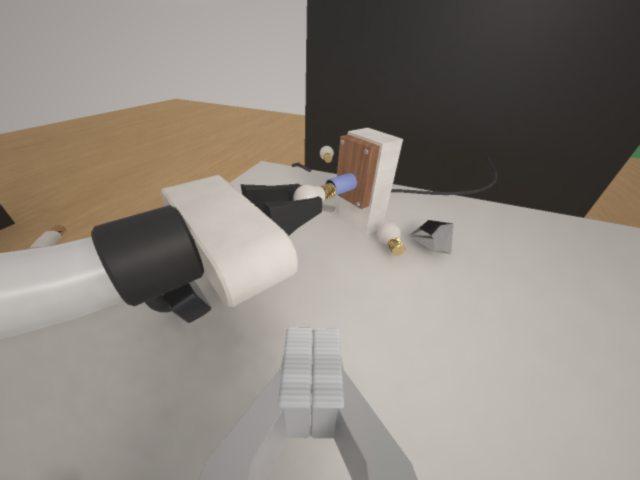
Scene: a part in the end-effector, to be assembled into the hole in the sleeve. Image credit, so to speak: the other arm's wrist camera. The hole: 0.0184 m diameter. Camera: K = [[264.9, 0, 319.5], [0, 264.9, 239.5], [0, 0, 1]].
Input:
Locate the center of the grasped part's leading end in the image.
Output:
(331, 189)
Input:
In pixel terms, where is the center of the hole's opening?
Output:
(330, 187)
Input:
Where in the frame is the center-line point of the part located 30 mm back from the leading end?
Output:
(311, 197)
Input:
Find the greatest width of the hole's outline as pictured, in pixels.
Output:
16 px
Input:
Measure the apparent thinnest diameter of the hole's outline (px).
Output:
9 px
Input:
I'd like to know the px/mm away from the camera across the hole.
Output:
0.5
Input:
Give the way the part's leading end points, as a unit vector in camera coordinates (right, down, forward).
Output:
[0.78, -0.37, 0.51]
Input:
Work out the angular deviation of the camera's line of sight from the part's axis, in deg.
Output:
53 degrees
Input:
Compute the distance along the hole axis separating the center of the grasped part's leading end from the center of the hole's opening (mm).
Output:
2.5 mm
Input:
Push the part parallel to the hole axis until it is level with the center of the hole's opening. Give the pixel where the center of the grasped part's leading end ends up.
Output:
(333, 189)
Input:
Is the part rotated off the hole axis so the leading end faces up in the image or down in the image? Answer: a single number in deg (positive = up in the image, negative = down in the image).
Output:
1
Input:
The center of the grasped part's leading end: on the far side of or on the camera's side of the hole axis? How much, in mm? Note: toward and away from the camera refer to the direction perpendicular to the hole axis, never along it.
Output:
camera's side, 3.9 mm
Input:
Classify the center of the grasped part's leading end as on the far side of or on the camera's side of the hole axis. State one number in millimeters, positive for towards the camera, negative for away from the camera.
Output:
3.9
